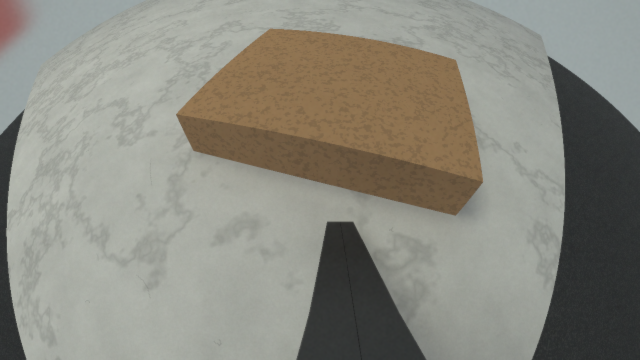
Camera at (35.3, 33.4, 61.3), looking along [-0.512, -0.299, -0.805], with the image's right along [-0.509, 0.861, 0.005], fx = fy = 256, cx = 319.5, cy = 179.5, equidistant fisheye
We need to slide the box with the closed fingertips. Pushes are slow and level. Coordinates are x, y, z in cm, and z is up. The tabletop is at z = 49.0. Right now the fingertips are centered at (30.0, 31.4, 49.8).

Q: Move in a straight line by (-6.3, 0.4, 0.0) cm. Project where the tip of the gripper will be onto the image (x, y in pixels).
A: (391, 152)

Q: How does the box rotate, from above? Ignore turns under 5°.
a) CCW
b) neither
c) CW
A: a

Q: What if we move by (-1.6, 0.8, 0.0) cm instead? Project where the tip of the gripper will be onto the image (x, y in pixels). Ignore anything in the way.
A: (366, 210)

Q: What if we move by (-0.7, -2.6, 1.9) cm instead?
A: (301, 175)

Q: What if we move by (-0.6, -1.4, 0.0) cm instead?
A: (321, 206)
